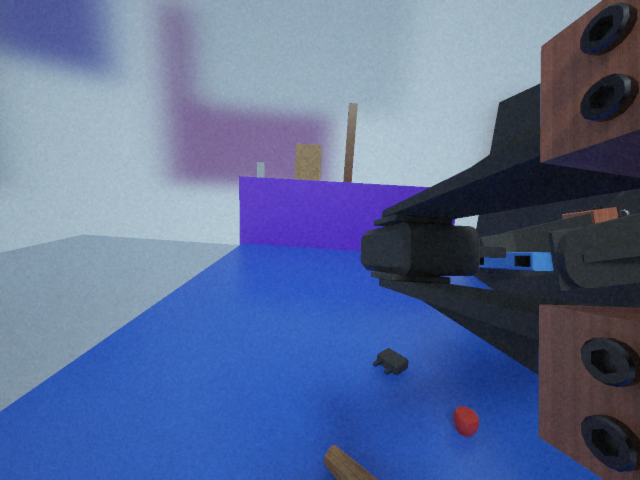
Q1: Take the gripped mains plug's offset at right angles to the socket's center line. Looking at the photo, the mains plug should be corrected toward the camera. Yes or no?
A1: Yes
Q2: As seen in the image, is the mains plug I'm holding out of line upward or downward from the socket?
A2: upward
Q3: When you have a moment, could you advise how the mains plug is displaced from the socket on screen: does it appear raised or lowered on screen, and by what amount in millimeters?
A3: Raised, 2.9 mm
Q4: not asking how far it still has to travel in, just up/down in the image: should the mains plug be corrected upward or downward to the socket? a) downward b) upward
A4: a
